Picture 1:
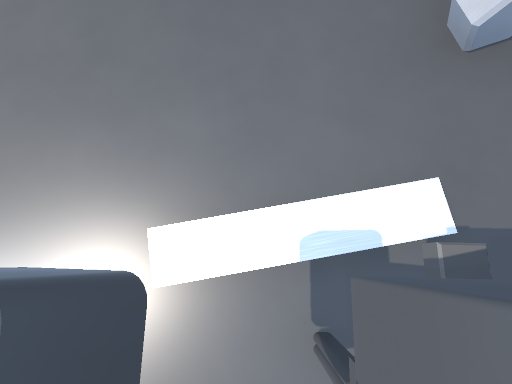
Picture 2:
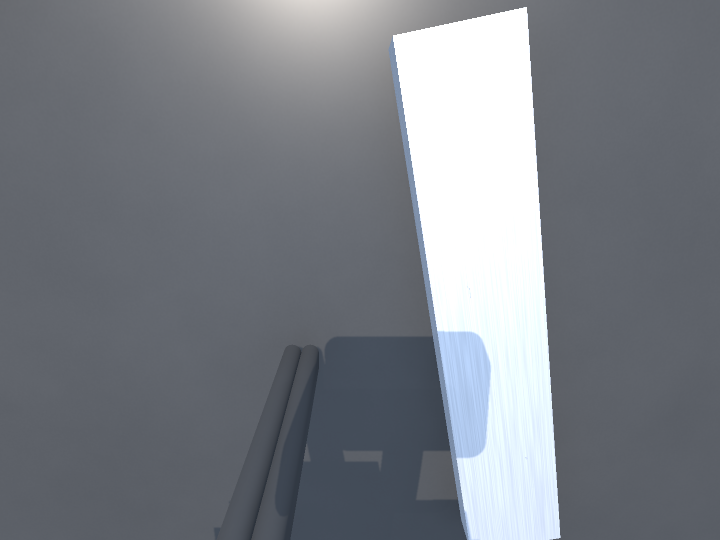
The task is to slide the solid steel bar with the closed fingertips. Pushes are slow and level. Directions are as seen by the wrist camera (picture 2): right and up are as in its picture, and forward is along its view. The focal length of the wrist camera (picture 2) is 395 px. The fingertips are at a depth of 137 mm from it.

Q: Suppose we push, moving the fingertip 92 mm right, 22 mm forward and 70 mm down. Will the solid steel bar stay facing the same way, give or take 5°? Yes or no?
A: No
